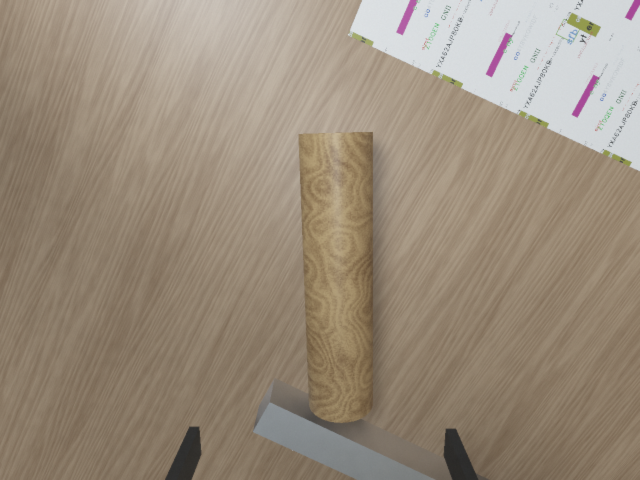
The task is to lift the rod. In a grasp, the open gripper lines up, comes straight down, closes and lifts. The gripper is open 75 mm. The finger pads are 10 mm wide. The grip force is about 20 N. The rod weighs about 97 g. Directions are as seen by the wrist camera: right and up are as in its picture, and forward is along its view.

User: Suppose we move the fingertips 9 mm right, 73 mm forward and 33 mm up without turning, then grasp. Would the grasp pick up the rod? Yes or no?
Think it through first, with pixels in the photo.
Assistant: Open fingertips: (262, 299) and (419, 299)
Their height above the table: 45 mm
Way in: clear.
Between the pads: nothing. They close 8 mm short of it.
Answer: No

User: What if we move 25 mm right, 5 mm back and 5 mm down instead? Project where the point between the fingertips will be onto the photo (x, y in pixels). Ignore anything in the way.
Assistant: (407, 464)

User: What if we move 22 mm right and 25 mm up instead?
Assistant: (393, 360)

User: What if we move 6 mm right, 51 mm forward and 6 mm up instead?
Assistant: (336, 371)

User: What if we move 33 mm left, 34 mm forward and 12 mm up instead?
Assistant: (235, 368)

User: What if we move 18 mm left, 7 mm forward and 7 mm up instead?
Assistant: (267, 407)

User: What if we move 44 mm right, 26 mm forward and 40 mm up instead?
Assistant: (440, 298)
